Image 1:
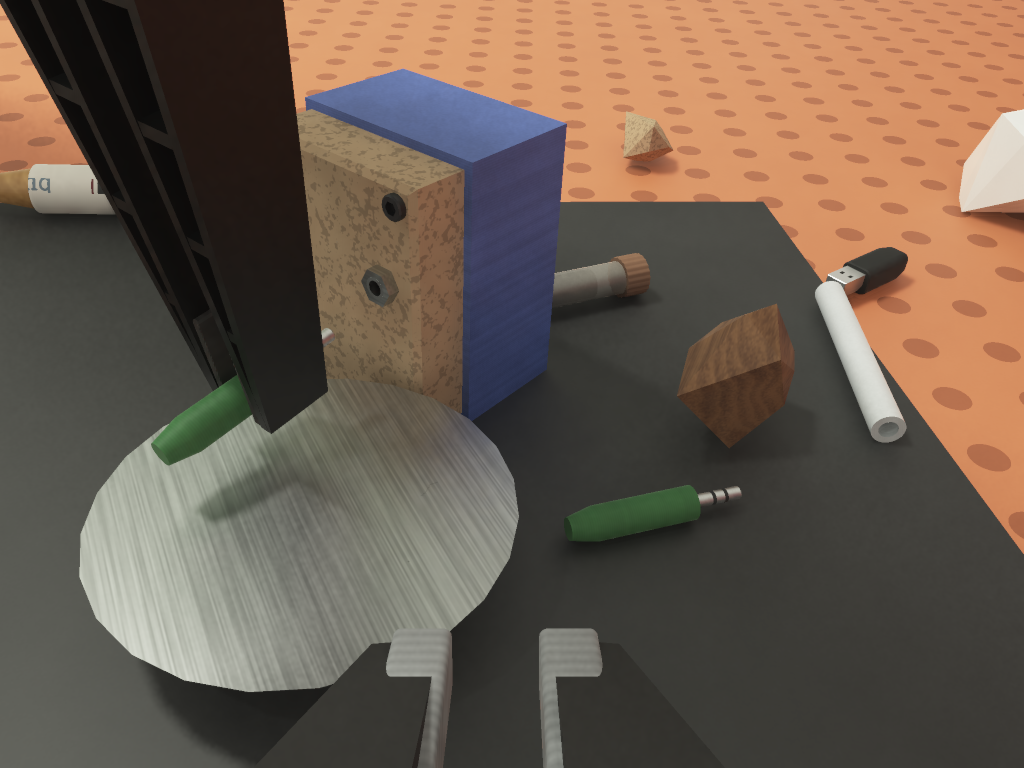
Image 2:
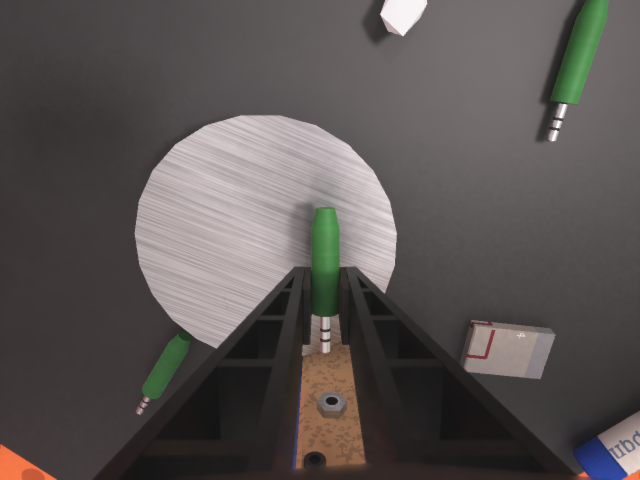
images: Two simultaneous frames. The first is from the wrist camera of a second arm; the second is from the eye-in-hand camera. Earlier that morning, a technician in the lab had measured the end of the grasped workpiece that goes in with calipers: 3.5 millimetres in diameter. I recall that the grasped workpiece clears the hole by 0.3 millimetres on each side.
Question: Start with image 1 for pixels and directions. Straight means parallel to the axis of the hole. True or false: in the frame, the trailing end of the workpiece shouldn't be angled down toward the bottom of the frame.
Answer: True
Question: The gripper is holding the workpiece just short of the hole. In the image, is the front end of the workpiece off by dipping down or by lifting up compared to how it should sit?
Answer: up
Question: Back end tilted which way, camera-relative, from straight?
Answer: Away from the camera.
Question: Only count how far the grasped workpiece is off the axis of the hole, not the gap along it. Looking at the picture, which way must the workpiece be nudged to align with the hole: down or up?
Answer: Up
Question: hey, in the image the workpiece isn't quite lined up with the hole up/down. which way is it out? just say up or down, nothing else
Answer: down
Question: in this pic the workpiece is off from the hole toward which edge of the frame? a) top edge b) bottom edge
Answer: b
